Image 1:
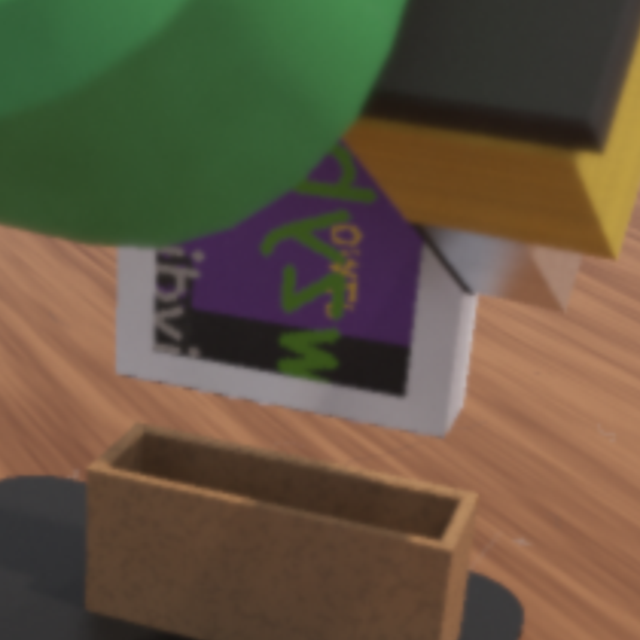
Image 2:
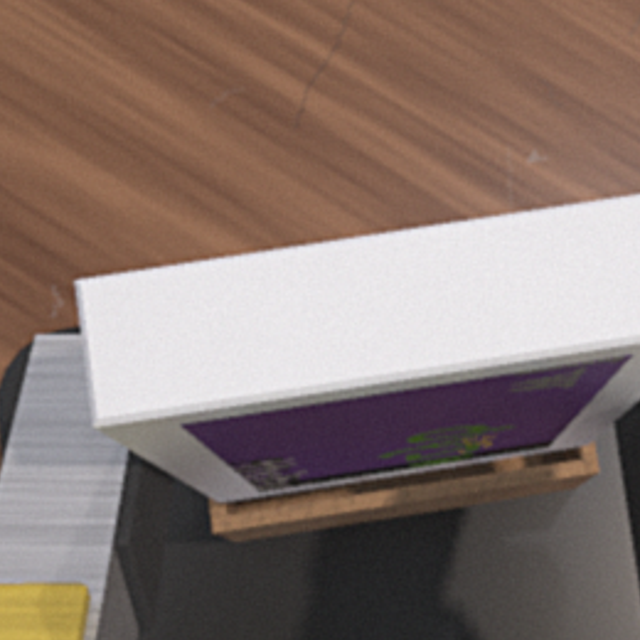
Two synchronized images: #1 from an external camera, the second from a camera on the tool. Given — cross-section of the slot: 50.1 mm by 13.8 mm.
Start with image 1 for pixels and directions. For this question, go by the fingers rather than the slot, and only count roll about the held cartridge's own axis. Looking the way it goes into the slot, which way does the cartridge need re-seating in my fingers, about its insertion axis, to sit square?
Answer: Clockwise

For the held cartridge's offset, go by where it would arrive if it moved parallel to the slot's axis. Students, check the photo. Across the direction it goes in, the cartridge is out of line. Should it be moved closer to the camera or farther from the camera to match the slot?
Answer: Farther

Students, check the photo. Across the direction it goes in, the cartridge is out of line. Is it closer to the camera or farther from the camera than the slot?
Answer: Closer
